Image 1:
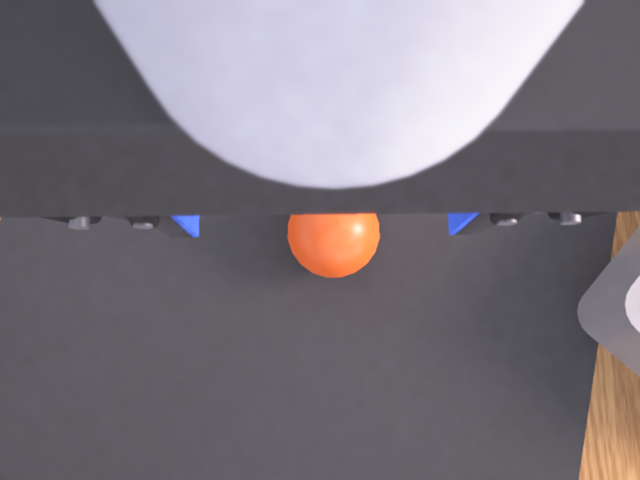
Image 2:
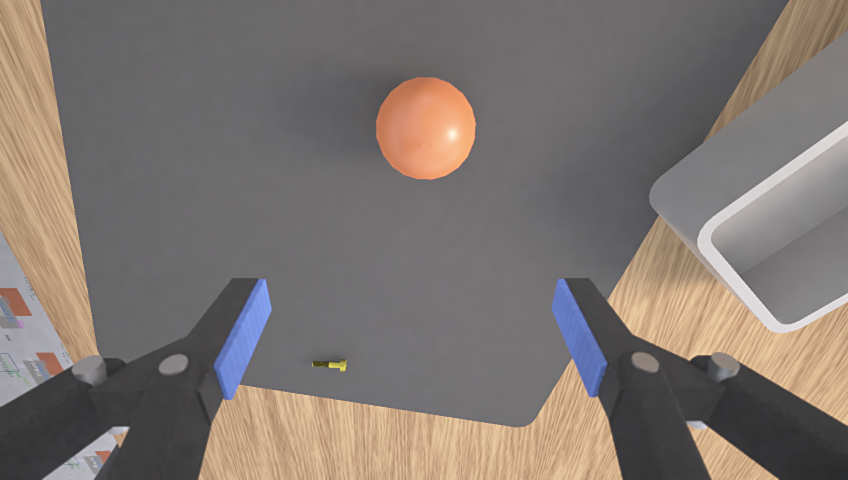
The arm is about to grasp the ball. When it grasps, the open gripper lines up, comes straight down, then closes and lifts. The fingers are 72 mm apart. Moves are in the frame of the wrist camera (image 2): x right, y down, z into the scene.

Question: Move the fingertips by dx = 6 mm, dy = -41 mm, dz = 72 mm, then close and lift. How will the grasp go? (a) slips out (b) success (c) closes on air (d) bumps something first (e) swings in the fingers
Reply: a

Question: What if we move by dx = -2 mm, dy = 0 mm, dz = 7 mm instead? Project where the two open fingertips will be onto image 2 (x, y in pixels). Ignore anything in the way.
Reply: [270, 290] and [538, 289]

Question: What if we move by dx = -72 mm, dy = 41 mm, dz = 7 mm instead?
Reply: [6, 445] and [279, 443]

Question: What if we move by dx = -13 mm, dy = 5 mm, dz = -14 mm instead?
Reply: [183, 325] and [513, 324]
